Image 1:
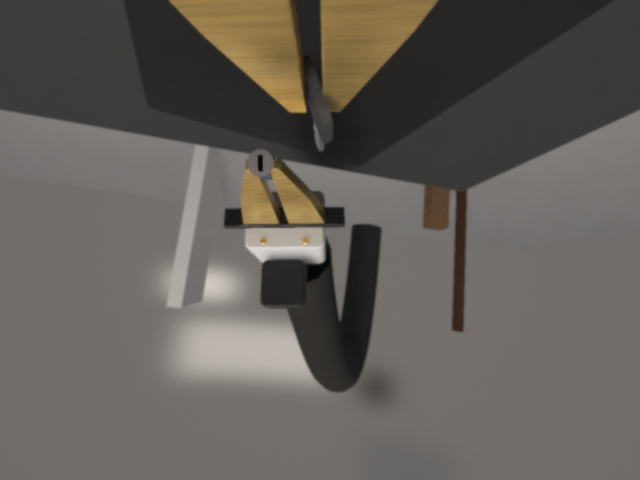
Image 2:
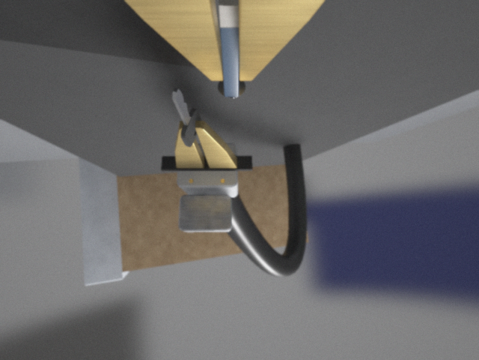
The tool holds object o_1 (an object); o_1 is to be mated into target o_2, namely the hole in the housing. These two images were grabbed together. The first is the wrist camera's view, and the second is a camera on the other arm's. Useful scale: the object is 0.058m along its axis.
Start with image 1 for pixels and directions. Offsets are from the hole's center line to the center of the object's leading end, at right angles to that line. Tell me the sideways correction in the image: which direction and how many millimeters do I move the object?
Left, 31 mm

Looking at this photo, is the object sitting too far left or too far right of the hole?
It's sitting too far right.

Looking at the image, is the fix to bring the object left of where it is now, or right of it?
The fix is to bring it left.

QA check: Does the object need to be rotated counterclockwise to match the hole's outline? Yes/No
No

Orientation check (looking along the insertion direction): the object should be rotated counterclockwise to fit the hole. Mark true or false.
False

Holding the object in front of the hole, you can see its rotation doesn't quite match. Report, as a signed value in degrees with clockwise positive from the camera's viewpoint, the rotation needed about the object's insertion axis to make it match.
+19.8 degrees

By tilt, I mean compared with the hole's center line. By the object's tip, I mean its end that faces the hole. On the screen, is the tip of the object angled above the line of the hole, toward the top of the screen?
No

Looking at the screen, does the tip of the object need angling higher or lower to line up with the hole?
Higher

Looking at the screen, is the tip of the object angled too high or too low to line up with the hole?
Too low

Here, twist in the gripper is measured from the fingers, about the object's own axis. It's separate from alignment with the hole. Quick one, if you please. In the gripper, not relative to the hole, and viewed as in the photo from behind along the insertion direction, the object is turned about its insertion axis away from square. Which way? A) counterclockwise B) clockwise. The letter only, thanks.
A

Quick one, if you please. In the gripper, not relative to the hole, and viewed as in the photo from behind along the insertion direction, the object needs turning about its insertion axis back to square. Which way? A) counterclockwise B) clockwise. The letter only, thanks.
B

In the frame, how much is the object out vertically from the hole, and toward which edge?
7 mm, toward the top edge
